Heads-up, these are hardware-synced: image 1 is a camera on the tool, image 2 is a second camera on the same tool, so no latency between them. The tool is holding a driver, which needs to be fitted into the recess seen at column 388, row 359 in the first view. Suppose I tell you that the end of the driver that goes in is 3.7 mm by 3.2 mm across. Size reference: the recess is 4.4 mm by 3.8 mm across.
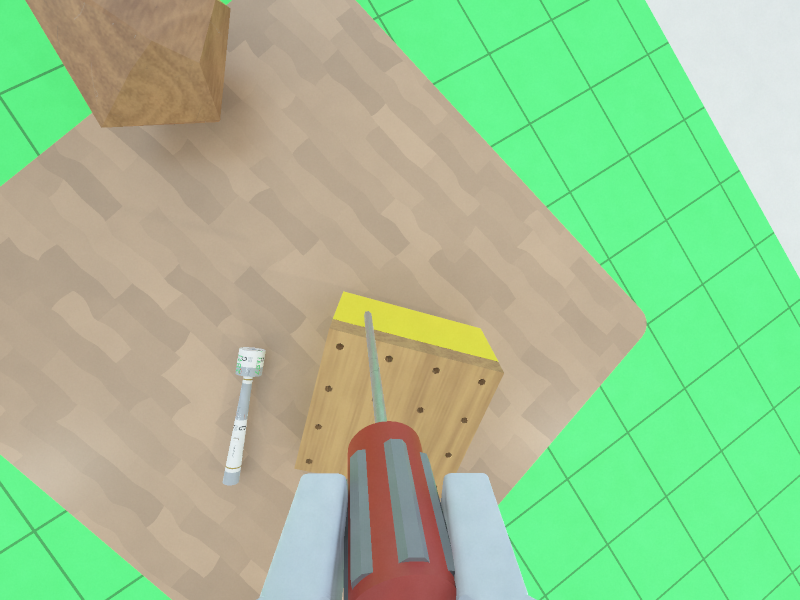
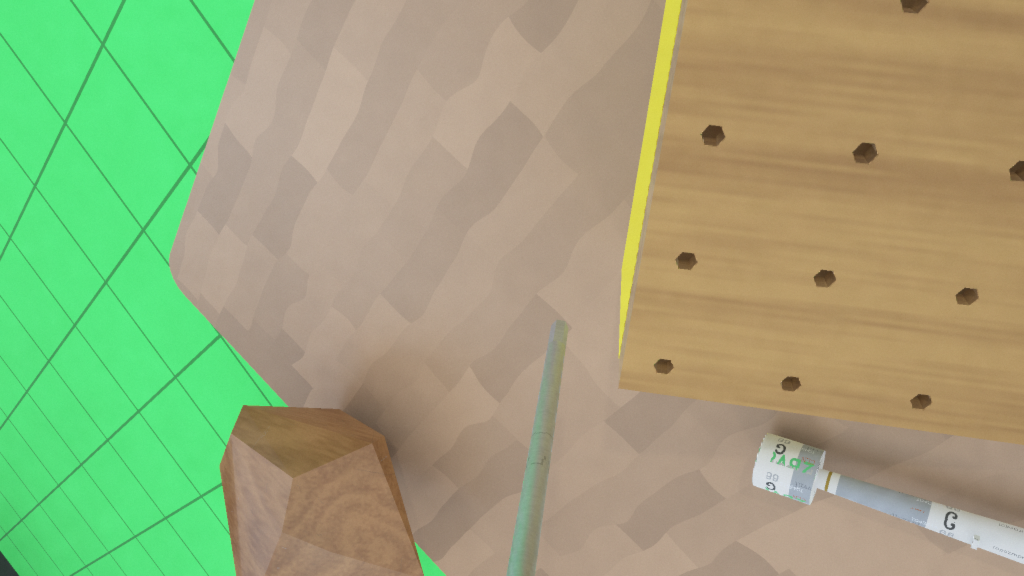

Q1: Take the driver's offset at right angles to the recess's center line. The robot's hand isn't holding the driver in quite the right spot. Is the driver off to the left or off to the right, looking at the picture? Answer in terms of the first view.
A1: It's off to the left.

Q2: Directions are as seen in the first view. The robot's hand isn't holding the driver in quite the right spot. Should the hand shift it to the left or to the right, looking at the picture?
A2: It should shift it to the right.

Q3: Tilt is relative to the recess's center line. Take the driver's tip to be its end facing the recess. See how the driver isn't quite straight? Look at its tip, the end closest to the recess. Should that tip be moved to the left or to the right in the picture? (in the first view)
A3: Right

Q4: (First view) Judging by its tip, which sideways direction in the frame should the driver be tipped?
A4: Right

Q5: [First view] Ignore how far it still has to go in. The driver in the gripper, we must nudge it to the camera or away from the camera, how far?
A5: Away from the camera, 26.5 mm.

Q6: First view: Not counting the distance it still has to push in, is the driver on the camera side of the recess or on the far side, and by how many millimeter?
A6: On the camera side, 26.5 mm.

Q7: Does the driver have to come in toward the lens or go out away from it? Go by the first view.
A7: out
